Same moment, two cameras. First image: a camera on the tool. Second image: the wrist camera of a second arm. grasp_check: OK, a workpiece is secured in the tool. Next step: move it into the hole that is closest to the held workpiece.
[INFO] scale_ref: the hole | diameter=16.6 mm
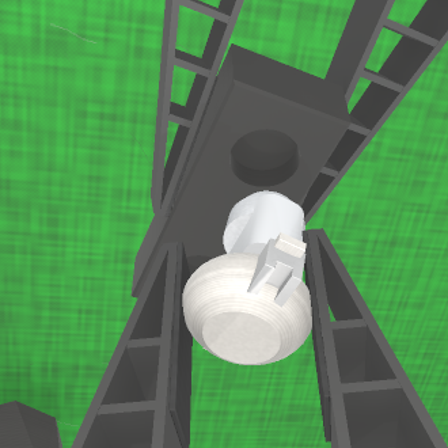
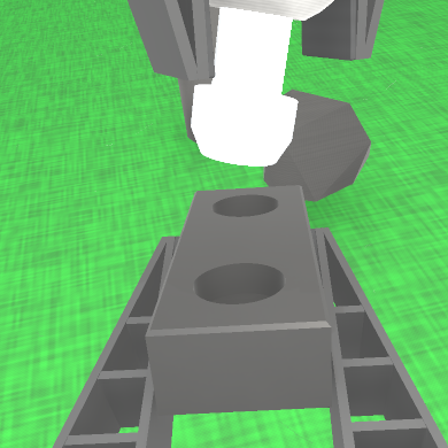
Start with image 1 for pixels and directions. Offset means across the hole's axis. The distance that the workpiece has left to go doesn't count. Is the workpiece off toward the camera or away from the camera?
toward the camera
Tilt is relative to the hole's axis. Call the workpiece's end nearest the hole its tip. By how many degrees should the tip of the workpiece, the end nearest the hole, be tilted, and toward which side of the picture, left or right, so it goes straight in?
11° to the left
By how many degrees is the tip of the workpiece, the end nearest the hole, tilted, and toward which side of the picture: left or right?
11° to the right
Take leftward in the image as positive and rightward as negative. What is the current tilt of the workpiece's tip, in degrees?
-11°
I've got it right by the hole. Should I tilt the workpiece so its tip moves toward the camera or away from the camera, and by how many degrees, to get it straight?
Tip toward the camera, 4°
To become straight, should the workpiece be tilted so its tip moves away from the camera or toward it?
It should be tilted so its tip moves toward the camera.
